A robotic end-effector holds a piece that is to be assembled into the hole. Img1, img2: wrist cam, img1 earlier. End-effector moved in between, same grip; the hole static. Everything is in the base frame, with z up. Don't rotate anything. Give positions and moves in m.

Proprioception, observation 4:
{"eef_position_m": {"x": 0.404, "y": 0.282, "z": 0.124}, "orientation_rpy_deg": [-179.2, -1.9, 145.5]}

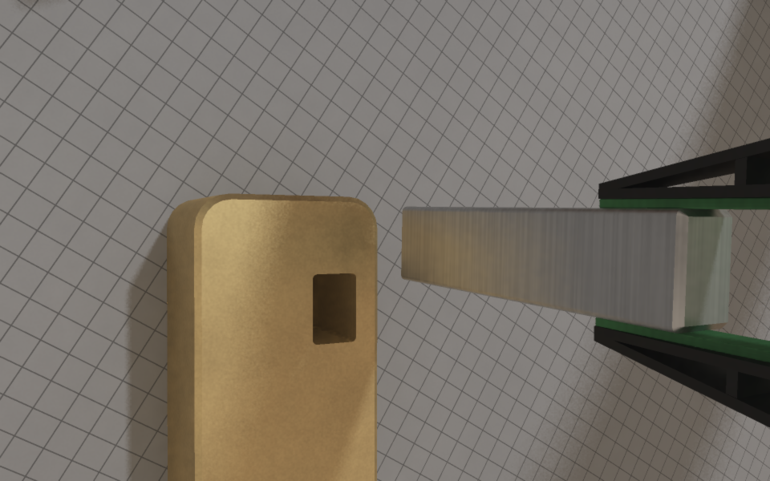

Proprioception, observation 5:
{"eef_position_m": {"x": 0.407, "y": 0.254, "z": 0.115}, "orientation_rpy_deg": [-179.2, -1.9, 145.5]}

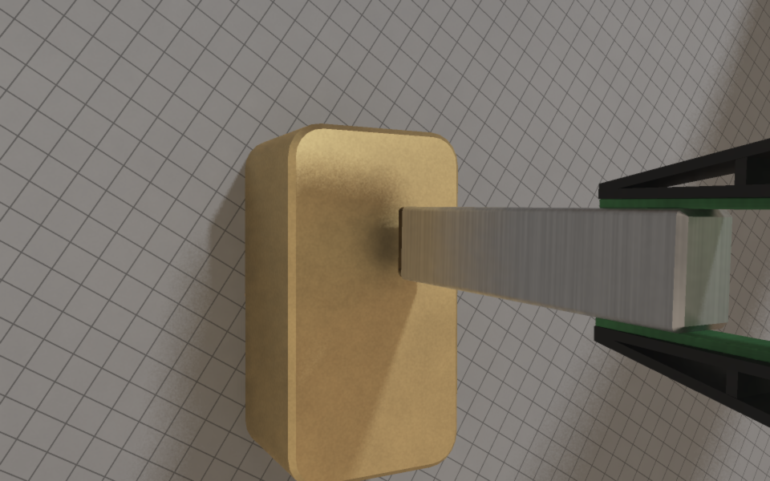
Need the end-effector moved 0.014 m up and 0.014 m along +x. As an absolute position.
{"x": 0.421, "y": 0.254, "z": 0.129}
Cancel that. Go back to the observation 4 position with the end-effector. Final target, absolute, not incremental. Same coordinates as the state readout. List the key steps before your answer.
Now at {"x": 0.407, "y": 0.254, "z": 0.115}
Move by {"x": -0.003, "y": 0.028, "z": 0.009}
x: 0.407 - 0.003 = 0.404
y: 0.254 + 0.028 = 0.282
z: 0.115 + 0.009 = 0.124
Answer: {"x": 0.404, "y": 0.282, "z": 0.124}
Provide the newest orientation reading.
[-179.2, -1.9, 145.5]
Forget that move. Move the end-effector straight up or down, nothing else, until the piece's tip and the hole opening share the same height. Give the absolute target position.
{"x": 0.407, "y": 0.254, "z": 0.107}
